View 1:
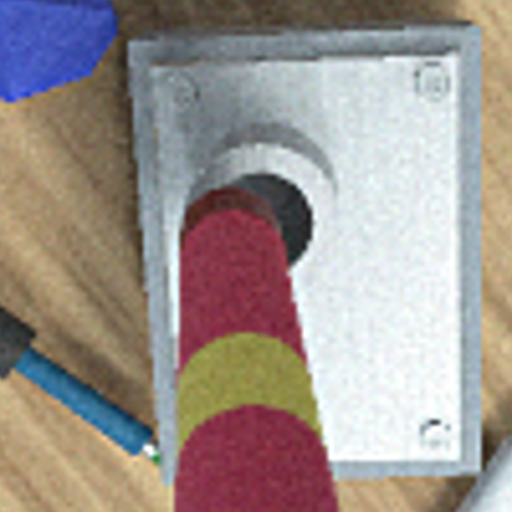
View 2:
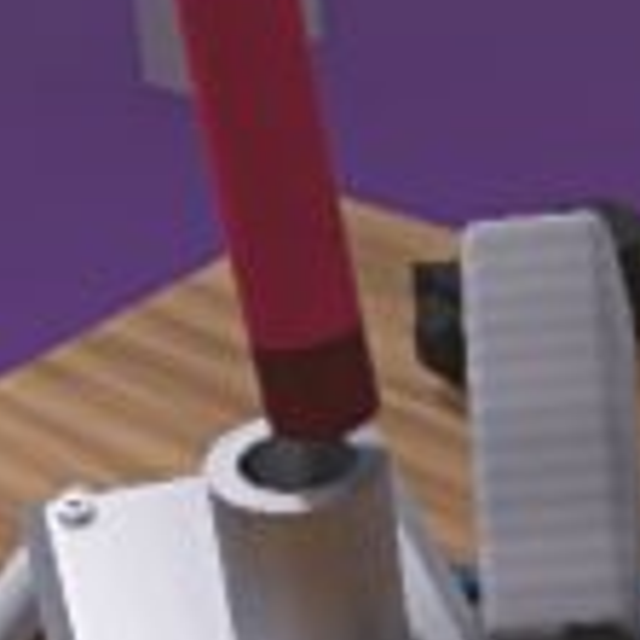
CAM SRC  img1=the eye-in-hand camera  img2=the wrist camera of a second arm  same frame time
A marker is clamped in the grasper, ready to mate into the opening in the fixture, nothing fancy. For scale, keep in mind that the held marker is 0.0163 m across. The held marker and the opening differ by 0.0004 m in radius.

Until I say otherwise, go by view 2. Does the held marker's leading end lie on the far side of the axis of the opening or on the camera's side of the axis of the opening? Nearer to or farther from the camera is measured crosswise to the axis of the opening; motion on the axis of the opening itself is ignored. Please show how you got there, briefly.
Leading end at (325, 419), opening at (296, 460)
Gap along the axis ≈ 5.1 mm
Pushed straight in, it lands at (329, 451)
Its miss has a component of 5.1 px away from the camera
Scale that way ≈ 3.71 px/mm
Offset = 5.1 / 3.71 = 1.4 mm
Answer: far side
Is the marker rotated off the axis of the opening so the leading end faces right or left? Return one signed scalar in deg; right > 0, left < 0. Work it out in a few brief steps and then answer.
Leading end at (325, 419)
50 mm back along its center line: (252, 75)
If it were straight, that would be at (289, 80)
The difference has a component of 35.4 px left
At about 7.62 px/mm, that's 35.4 / 7.62 = 4.6 mm
Its back end leans asin(4.6 / 50) = 5° that way, so its leading end points right
Answer: 5
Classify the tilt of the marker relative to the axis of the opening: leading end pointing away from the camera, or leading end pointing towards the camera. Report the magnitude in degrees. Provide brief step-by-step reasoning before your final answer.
Leading end at (325, 419)
50 mm back along its center line: (252, 75)
If it were straight, that would be at (289, 80)
The difference has a component of 11.9 px away from the camera
At about 2.7 px/mm, that's 11.9 / 2.7 = 4.4 mm
Its back end leans asin(4.4 / 50) = 5° that way, so its leading end points towards the camera
Answer: 5° towards
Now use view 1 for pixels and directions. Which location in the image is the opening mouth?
(261, 224)
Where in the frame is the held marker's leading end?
(230, 235)
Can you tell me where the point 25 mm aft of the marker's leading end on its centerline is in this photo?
(234, 283)
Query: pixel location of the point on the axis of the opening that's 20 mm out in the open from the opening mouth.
(257, 248)
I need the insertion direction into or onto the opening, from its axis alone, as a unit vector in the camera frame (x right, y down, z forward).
[0.00, -0.34, 0.94]
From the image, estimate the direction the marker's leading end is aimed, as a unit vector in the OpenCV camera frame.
[-0.08, -0.43, 0.90]
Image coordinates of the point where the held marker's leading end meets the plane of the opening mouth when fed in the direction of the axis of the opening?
(231, 229)
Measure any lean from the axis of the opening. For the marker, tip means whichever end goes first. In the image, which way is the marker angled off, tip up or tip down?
Tip up
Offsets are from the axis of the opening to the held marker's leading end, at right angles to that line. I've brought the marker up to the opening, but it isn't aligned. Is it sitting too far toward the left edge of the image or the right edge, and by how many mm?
The left edge, 4.9 mm
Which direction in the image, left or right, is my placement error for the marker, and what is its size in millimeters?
Left, 4.9 mm
